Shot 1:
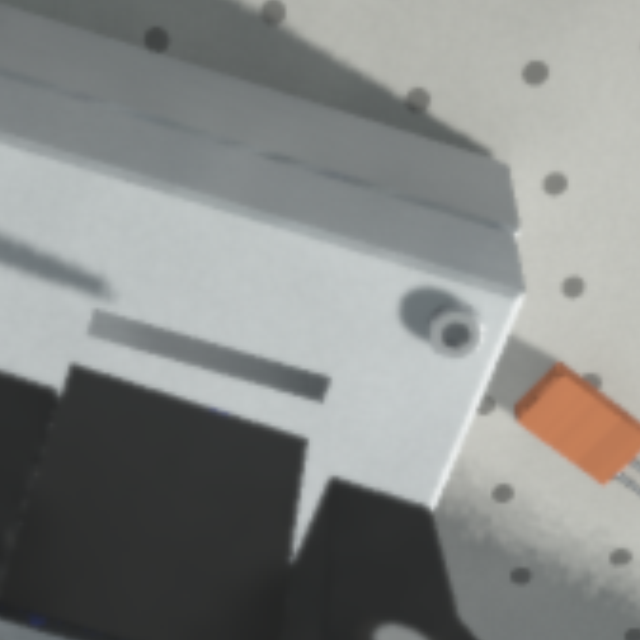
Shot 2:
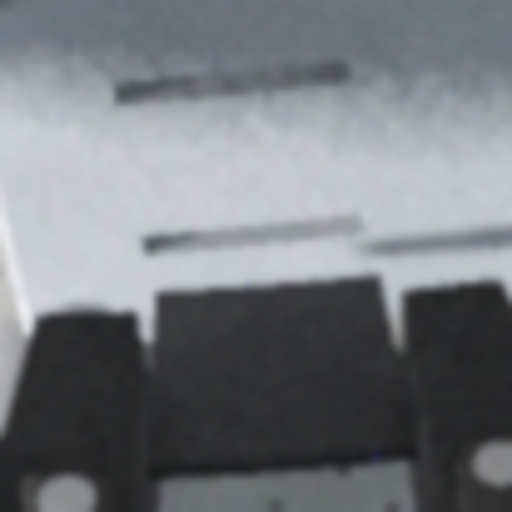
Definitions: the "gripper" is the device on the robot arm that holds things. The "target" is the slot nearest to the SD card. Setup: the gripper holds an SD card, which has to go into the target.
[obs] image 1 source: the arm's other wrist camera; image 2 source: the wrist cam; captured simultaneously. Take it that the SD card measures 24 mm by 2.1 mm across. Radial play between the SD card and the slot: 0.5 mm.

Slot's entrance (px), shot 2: (253, 236)
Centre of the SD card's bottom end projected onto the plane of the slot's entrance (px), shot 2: (263, 231)
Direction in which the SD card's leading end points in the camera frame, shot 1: [0.09, -0.70, 0.71]
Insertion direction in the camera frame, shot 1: [0.03, -0.55, 0.83]
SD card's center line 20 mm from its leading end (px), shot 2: (277, 393)
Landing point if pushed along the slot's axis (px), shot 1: (197, 358)
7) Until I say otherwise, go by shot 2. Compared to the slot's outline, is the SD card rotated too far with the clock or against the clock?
with
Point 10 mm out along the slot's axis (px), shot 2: (257, 294)
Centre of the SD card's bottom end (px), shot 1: (188, 406)
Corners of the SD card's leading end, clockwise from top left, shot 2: (154, 289), (380, 271), (381, 287), (155, 305)
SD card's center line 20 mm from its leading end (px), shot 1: (156, 551)
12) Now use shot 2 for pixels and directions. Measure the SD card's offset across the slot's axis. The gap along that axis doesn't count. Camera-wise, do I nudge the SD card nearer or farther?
farther
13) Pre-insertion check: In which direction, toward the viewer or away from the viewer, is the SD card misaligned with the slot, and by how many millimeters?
Toward the viewer, 1 mm
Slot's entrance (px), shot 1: (209, 356)
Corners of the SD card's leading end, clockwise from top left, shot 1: (70, 360), (309, 436), (302, 451), (66, 376)
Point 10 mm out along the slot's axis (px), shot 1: (201, 404)
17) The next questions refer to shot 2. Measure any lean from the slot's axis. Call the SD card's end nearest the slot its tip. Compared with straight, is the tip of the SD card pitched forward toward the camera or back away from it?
The tip is pitched back away from the camera.
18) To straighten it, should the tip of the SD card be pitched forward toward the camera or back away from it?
The tip should be pitched forward toward the camera.
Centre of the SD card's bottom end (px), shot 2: (268, 290)
